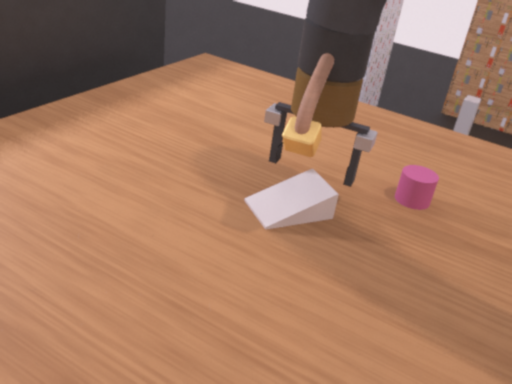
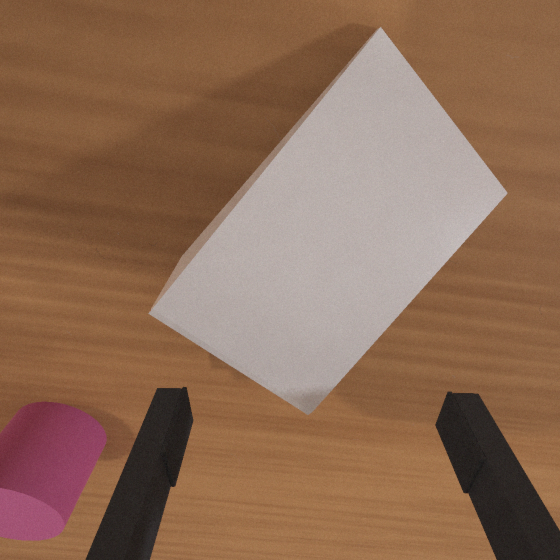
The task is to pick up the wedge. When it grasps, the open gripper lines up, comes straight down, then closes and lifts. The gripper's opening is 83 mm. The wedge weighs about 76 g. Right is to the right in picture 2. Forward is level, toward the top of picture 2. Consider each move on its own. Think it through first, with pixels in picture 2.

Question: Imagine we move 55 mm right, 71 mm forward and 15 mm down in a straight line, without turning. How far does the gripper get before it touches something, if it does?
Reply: Path of the gripper's tip: [314, 406] to [539, 177]
Height above the table: 25 mm to 10 mm
After 24 mm, a finger hits the wedge at [222, 359].
Answer: About 24 mm

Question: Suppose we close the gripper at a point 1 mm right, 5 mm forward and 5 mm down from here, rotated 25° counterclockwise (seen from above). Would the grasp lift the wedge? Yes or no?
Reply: Open fingertips: [210, 415] and [441, 347]
Their height above the table: 20 mm
Way in: clear.
The fingers overlap it by 12 mm from their tips.
They meet a corner or a slope.
That's too steep for friction to hold.
Answer: No

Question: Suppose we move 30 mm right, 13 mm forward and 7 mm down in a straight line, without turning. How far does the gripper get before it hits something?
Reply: Path of the gripper's tip: [314, 406] to [408, 364]
Height above the table: 25 mm to 19 mm
After 26 mm, a finger hits the wedge at [256, 381].
Answer: About 26 mm

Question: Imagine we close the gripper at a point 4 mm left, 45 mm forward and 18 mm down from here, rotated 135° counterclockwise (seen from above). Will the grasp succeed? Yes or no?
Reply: Open fingertips: [197, 162] and [384, 335]
Their height above the table: 8 mm
Way in: clear.
The fingers overlap it by 18 mm from their tips.
Width at the pads: 57 mm
Once gripped, the pads press on it head-on.
Weight: about 76 g
Center of mass: [307, 265], 1 mm horizontally from the middle of where it's gripped
The pads can hold that.
Answer: Yes
